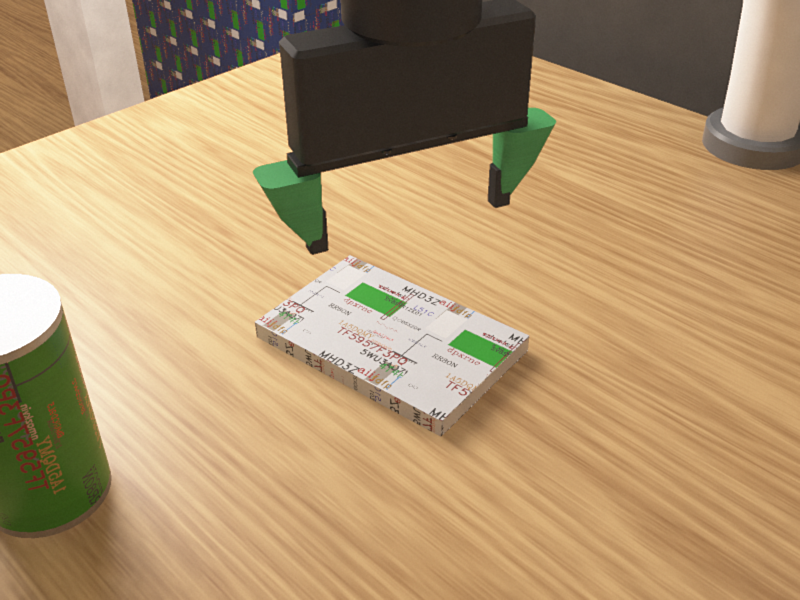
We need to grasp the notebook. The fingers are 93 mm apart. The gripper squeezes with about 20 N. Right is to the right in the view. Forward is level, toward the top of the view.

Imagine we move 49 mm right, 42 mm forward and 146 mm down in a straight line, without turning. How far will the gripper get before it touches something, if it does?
About 131 mm
